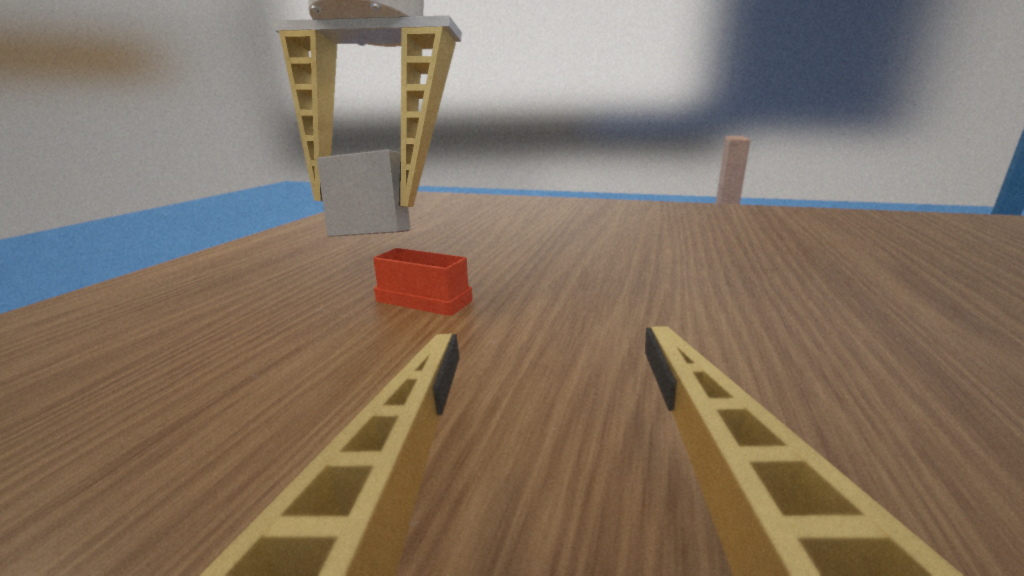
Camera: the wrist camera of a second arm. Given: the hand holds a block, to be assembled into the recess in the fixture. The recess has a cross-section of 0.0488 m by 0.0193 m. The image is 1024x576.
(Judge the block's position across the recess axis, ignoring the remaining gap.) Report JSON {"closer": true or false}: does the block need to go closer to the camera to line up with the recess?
{"closer": true}

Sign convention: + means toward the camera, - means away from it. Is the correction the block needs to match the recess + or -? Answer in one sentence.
The correction is +.

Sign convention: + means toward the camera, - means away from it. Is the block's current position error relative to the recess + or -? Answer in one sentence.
The error is -.

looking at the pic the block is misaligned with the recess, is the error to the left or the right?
to the left

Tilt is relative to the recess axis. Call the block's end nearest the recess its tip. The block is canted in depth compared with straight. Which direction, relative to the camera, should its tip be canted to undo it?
Away from the camera

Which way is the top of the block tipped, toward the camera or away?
away
